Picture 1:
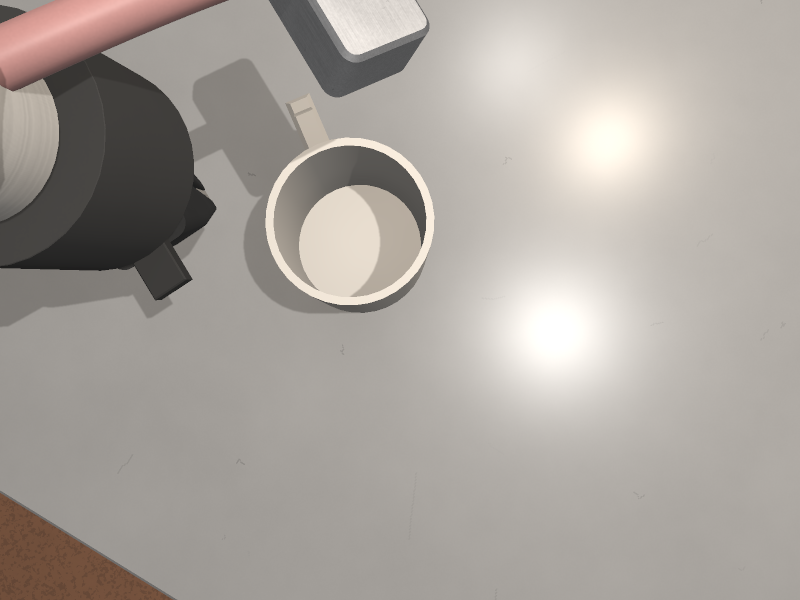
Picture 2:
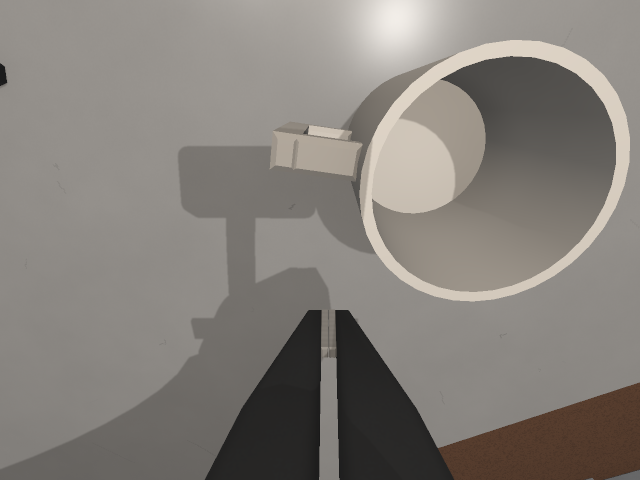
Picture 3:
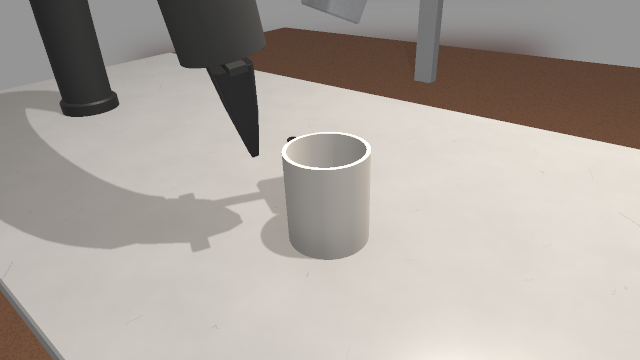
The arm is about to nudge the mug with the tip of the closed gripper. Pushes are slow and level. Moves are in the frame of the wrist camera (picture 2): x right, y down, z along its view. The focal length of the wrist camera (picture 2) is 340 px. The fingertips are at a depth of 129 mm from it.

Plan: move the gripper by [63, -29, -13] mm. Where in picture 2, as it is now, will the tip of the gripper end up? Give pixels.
[514, 238]

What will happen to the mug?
It slides, and turns counterclockwise by about 40° (seen from above).
